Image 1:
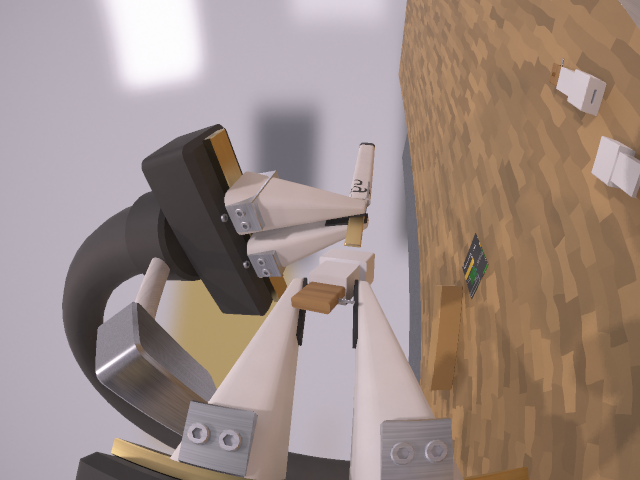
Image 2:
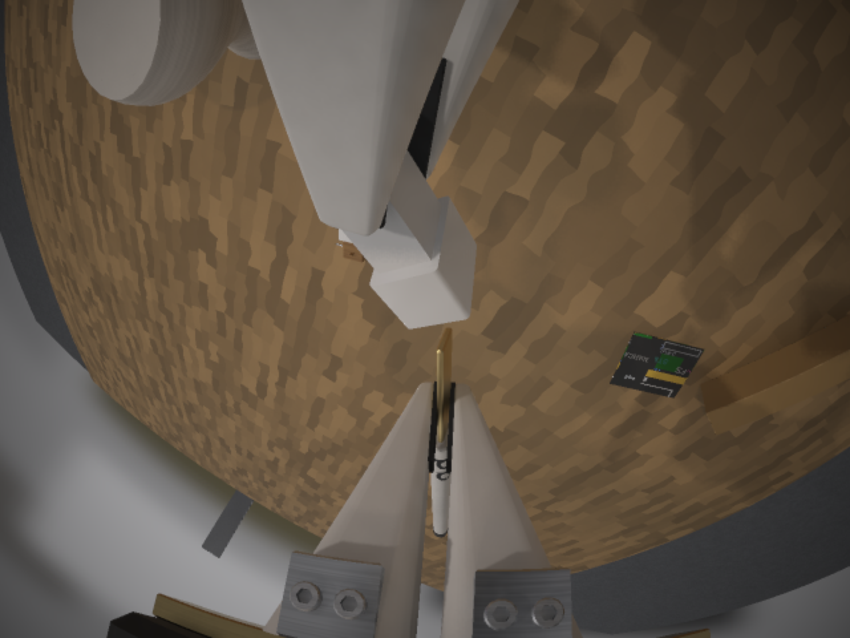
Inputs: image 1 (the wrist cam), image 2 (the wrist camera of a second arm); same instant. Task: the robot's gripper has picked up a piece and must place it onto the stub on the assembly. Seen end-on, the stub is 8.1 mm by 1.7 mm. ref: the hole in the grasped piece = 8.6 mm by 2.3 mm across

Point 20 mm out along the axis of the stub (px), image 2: x=444, y=265
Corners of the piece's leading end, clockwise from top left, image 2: x=422, y=257, x=477, y=243, x=470, y=319, x=407, y=330
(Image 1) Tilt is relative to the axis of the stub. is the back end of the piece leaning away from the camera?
no
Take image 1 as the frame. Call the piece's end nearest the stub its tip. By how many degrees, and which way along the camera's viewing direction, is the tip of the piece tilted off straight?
22° away from the camera
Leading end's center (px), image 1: x=352, y=264
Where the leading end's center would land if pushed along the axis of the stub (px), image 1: x=355, y=245
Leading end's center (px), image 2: x=443, y=285
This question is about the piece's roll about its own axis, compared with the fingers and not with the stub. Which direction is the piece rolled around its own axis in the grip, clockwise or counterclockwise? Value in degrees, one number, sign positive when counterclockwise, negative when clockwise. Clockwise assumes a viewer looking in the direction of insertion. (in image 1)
1
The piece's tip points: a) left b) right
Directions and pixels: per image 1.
b
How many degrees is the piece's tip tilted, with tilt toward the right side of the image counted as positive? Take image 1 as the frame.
15°
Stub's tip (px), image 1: x=352, y=245
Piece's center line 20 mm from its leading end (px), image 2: x=393, y=213
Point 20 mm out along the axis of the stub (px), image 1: x=347, y=275
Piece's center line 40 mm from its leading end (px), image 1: x=314, y=301
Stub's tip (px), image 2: x=444, y=338
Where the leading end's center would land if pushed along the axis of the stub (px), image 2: x=443, y=333
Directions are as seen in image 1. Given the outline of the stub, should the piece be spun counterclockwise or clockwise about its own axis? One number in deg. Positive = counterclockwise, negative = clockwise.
-7
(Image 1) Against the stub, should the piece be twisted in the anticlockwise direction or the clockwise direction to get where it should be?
clockwise
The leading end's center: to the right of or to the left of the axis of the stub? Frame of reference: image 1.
Right
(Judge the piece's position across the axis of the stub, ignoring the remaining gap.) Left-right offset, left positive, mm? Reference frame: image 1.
-1.5 mm
